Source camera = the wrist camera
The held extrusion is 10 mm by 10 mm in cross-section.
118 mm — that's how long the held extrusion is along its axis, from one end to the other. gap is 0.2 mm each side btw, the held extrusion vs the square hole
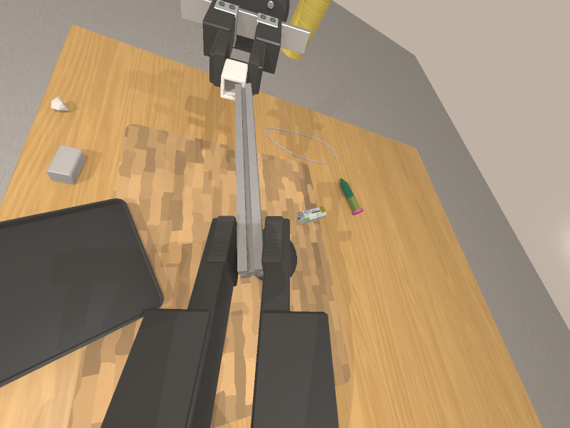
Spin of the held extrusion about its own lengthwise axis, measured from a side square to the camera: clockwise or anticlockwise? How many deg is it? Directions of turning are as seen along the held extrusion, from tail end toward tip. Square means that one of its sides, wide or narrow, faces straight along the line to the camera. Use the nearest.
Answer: 6.0 degrees anticlockwise
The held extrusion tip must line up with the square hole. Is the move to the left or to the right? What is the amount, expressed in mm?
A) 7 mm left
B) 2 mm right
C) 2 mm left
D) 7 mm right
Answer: A
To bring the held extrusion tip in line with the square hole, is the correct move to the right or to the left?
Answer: left
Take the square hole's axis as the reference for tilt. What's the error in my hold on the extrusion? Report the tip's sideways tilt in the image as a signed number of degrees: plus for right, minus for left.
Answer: -7.5°
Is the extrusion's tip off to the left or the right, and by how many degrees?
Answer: The left, 7.5°
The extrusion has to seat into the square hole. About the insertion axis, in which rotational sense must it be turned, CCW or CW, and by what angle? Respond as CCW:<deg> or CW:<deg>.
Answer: CW:14.7
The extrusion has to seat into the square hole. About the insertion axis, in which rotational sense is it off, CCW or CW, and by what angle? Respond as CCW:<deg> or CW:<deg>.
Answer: CCW:14.7
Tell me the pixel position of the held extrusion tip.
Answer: [244, 91]
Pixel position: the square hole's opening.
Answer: [232, 89]
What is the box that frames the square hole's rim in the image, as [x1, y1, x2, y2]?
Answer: [223, 79, 241, 99]
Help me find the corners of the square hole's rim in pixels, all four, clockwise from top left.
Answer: [224, 79], [241, 84], [239, 99], [223, 95]
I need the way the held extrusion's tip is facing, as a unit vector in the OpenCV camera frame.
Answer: [-0.11, -0.86, 0.49]
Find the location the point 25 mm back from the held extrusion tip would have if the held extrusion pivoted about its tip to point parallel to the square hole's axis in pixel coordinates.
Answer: [239, 115]
